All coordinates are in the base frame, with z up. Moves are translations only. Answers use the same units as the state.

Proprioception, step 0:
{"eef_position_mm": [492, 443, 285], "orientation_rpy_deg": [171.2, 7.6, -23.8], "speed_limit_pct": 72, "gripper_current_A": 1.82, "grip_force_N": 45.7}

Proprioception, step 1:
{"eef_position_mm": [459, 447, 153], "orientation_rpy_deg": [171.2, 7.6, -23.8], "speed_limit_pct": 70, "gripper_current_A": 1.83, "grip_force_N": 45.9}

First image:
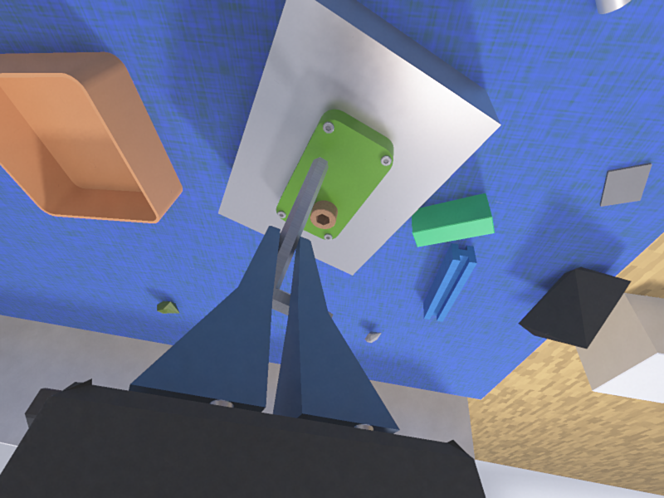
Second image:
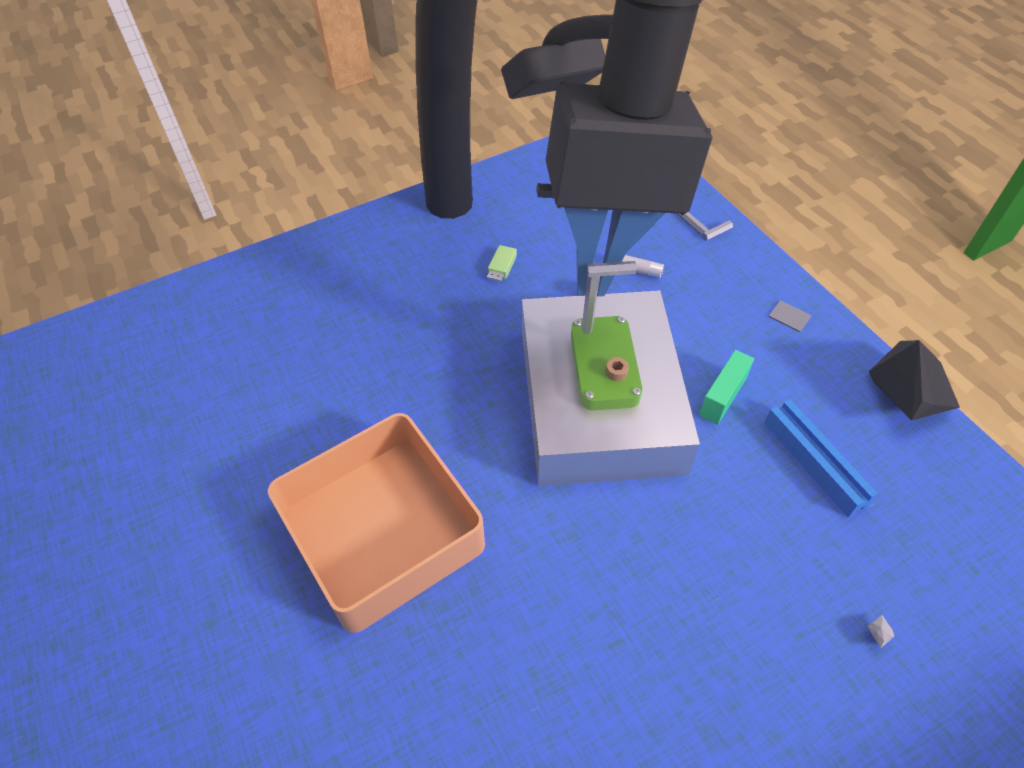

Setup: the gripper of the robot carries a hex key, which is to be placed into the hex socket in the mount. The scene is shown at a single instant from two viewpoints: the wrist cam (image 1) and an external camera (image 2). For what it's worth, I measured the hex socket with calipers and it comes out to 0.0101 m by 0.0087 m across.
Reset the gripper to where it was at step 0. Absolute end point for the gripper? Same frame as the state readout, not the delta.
[492, 443, 285]
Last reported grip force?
45.9 N
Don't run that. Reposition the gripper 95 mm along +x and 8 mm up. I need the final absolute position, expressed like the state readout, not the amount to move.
[554, 447, 161]
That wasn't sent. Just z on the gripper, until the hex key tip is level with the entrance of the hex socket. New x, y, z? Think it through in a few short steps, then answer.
Now at [459, 447, 153]
Move by [0, 0, -1]
x: 459 + 0 = 459
y: 447 + 0 = 447
z: 153 - 1 = 152
Answer: [459, 447, 152]
